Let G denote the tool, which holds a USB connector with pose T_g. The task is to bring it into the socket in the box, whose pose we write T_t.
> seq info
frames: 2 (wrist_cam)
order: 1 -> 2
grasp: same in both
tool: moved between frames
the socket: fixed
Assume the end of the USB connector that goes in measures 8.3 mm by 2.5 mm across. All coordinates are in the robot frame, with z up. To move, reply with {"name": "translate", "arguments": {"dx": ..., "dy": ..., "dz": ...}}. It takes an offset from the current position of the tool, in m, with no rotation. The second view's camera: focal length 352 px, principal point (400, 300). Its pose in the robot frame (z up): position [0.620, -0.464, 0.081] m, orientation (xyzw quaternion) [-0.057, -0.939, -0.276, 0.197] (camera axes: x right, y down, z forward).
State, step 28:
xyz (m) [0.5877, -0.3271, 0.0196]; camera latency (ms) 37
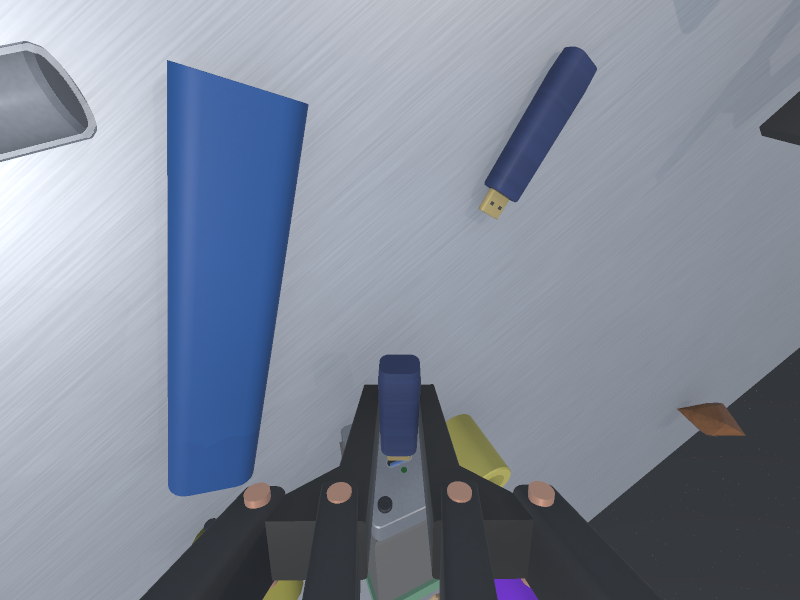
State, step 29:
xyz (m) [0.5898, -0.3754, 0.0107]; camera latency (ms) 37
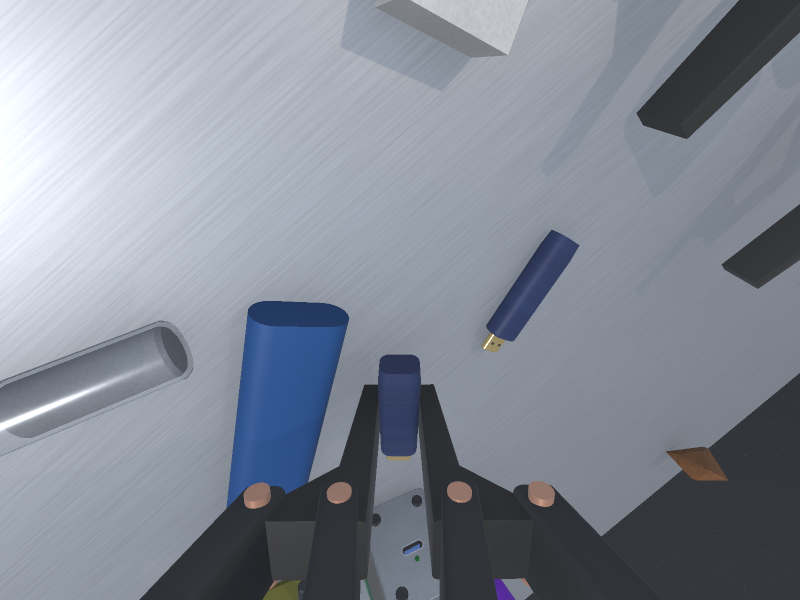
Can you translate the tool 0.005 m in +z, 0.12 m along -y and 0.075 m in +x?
{"name": "translate", "arguments": {"dx": 0.0750, "dy": -0.1200, "dz": 0.0050}}
